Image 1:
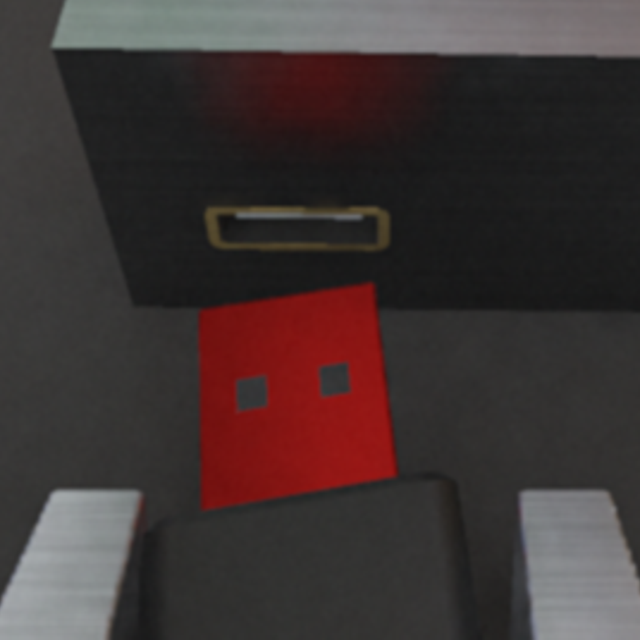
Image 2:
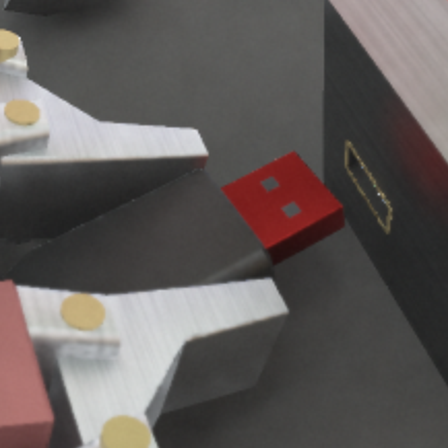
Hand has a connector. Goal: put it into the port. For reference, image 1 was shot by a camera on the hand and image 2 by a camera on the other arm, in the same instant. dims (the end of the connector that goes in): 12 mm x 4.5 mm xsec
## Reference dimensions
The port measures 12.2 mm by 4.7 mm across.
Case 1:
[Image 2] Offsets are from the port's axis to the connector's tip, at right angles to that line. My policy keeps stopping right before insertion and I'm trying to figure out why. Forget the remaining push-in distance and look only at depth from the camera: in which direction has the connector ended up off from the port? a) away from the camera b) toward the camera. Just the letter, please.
b
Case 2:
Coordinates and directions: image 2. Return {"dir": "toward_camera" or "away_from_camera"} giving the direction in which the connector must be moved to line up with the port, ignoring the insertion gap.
{"dir": "away_from_camera"}
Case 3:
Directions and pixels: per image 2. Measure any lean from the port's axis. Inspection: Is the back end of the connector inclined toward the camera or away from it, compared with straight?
The back end is inclined 2° toward the camera.
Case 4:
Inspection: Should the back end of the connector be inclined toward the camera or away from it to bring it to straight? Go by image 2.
The back end should be inclined 2° away from the camera.
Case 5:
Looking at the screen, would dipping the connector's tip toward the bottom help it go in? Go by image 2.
Yes
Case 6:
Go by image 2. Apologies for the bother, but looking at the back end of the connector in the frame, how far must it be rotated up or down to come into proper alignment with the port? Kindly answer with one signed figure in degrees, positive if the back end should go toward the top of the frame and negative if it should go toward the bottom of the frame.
+10°
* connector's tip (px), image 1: (289, 305)
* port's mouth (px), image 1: (298, 229)
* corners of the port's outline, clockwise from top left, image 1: (215, 212), (379, 214), (378, 244), (220, 242)
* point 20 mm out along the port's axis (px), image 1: (274, 543)
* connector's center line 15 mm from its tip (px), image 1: (307, 570)
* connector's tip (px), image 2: (319, 187)
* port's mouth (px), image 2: (367, 186)
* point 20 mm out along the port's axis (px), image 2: (227, 232)
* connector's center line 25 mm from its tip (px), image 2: (149, 276)
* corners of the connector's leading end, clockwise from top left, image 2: (294, 149), (344, 205), (346, 227), (297, 171)
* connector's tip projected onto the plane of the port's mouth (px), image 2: (368, 171)
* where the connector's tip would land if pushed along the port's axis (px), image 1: (297, 208)
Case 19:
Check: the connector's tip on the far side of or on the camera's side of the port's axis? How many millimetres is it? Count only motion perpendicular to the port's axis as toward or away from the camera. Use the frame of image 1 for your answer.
camera's side, 3.1 mm
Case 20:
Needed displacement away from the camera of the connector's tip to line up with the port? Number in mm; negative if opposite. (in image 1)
3.1
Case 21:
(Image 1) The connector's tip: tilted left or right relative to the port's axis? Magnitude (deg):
left, 9°
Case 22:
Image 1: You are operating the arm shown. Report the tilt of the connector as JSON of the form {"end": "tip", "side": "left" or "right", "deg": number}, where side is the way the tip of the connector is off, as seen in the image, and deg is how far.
{"end": "tip", "side": "left", "deg": 9}
